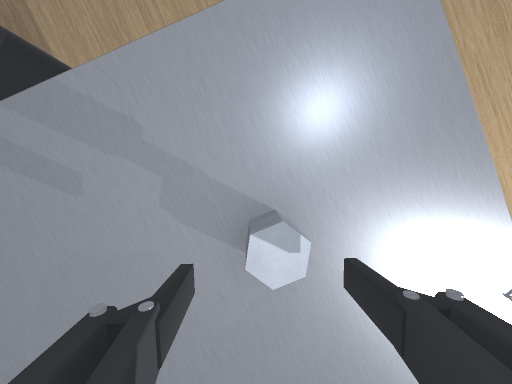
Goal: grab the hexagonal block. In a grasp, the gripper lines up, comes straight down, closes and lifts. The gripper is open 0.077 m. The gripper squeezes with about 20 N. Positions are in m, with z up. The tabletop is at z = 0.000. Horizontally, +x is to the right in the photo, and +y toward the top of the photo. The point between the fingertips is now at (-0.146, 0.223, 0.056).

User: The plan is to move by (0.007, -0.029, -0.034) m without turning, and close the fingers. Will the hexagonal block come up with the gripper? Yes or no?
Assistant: No

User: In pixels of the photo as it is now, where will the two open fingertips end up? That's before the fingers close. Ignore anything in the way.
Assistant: (218, 294) and (330, 289)

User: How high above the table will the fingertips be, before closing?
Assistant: 0.022 m
